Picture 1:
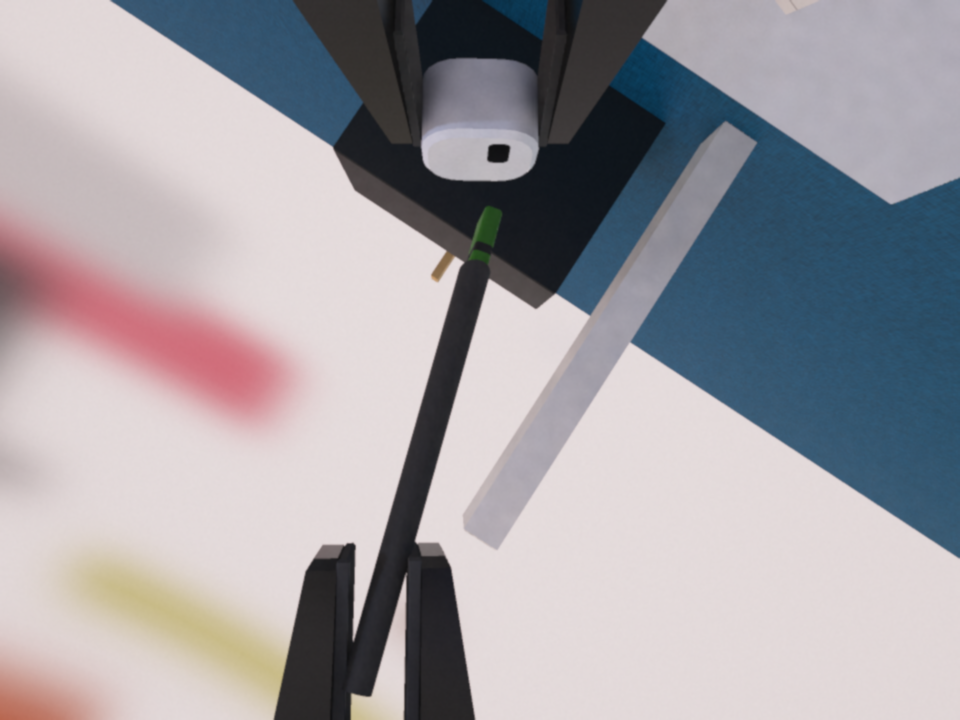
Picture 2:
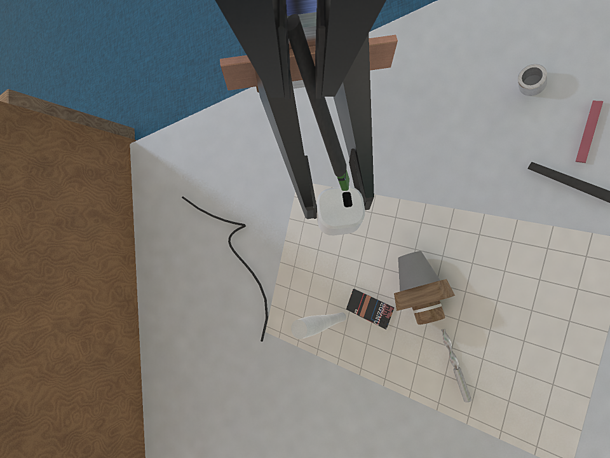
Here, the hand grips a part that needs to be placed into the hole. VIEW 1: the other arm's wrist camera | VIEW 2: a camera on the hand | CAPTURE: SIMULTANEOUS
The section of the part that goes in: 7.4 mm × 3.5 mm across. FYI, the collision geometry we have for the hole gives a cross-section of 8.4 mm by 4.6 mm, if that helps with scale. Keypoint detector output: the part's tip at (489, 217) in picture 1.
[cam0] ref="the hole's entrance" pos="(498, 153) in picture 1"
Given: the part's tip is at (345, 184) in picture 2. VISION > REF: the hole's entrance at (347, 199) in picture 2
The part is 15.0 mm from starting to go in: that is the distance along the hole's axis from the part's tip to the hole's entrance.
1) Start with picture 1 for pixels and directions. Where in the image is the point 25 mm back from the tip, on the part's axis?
(459, 325)
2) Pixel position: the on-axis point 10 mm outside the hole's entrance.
(498, 199)
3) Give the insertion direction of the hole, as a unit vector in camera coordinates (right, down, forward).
[0.00, -0.99, 0.13]
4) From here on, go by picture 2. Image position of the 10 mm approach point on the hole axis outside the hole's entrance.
(349, 193)
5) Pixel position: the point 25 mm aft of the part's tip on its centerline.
(334, 151)
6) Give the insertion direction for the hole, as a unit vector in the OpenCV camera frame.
[0.01, 0.24, 0.97]
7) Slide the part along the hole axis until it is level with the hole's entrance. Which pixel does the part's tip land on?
(342, 194)
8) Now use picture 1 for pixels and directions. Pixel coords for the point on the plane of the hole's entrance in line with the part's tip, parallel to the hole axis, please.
(489, 147)
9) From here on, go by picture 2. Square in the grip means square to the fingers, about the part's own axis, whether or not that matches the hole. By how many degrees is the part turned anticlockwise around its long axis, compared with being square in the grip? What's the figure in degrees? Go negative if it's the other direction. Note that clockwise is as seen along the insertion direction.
-8.2
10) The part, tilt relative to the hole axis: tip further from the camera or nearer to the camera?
nearer
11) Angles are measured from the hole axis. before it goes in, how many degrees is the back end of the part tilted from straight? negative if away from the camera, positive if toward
-9.6°
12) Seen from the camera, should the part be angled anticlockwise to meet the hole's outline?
Yes
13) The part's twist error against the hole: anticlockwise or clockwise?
The twist error is clockwise.
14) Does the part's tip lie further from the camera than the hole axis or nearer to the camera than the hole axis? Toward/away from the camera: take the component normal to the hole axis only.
further
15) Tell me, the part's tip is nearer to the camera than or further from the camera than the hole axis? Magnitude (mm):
1.8 mm further
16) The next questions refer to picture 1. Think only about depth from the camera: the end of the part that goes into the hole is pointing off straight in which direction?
Away from the camera
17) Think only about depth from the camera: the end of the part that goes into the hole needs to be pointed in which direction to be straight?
Toward the camera
